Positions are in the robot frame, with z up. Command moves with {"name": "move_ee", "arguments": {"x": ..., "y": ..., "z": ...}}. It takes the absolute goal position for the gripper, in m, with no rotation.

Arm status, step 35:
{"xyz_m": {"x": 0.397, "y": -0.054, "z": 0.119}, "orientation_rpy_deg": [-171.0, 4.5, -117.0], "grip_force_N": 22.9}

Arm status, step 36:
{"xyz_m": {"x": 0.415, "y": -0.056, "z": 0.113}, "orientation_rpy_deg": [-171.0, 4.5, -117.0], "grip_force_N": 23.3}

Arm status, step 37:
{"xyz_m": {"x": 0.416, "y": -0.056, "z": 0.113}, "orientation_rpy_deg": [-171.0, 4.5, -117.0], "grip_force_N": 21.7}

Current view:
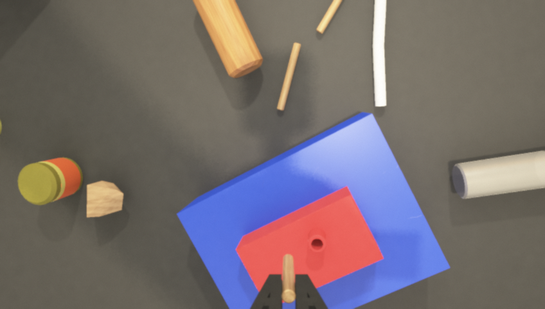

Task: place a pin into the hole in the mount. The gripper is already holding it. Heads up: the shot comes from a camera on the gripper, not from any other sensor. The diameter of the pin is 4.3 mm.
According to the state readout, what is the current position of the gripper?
{"x": 0.416, "y": -0.056, "z": 0.113}
